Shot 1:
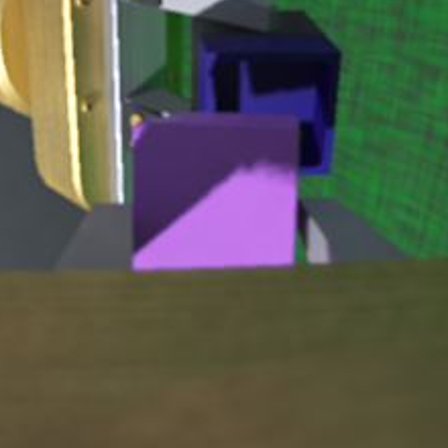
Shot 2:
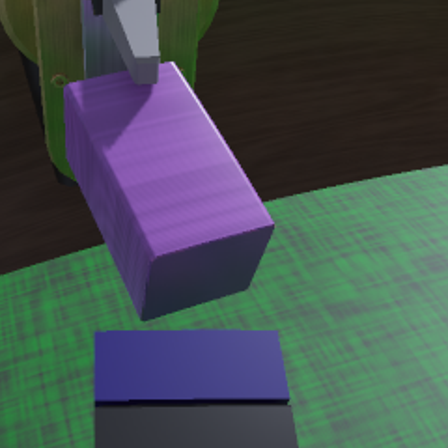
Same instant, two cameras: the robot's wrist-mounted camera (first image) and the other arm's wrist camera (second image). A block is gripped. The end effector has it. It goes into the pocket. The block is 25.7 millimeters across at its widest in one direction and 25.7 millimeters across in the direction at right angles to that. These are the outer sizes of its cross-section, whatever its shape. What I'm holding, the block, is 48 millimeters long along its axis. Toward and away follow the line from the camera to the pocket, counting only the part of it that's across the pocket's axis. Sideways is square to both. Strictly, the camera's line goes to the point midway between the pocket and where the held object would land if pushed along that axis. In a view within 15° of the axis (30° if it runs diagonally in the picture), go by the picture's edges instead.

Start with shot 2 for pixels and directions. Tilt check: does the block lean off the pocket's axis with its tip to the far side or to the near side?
far side
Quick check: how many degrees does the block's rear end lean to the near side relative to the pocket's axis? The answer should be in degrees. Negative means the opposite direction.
16
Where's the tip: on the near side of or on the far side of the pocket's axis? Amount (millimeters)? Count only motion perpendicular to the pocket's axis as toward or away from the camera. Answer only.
9 mm to the near side
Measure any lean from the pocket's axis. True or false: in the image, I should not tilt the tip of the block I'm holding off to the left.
False
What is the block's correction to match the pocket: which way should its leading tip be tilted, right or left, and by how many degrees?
Left, 18 degrees
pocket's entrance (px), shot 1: [271, 116]
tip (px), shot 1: [238, 172]
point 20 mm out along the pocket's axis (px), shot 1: [288, 152]
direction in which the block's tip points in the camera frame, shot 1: [0.21, -0.13, 0.97]
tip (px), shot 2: [205, 276]
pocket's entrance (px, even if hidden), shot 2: [180, 381]
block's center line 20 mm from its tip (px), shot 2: [166, 199]
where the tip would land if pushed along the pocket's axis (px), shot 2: [215, 349]
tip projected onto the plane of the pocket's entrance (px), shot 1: [227, 138]
